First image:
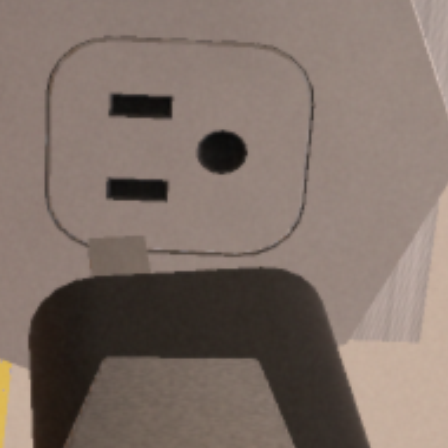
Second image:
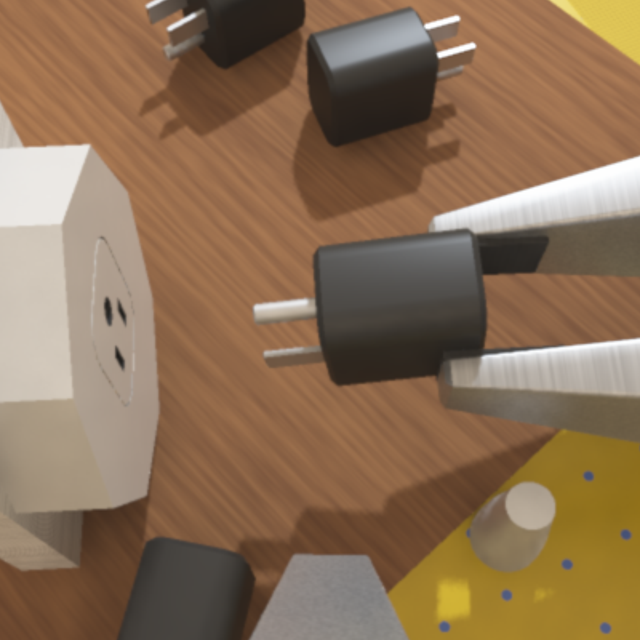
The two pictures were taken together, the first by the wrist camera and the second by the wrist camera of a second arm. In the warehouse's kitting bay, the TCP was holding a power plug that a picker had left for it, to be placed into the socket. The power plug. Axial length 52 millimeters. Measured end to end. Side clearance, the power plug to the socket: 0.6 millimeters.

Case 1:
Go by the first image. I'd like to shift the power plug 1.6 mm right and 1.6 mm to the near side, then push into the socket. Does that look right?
Not yet. That move goes the wrong way. Tilt the power plug's rear end 7 deg left, pivoting on its tip. Turn it 2 deg clockwise, as seen from its rear end. Shift the power plug 1.6 mm right and 1.6 mm to the far side. Then slide it straight in.
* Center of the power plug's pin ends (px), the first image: (161,285)
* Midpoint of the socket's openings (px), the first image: (177,150)
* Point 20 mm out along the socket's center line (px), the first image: (176,231)
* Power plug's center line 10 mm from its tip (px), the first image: (171,338)
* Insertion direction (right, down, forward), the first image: [0.00, -0.45, 0.89]
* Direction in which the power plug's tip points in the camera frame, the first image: [-0.12, -0.45, 0.88]
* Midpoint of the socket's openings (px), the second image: (115,324)
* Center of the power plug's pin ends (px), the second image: (259,327)
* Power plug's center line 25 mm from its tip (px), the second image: (364,315)
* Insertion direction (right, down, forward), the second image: [-1.00, 0.05, -0.02]
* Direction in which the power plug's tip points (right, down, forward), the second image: [-0.99, 0.10, 0.09]
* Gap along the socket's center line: 34.0 mm
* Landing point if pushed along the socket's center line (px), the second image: (116,334)
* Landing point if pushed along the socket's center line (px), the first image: (166,139)
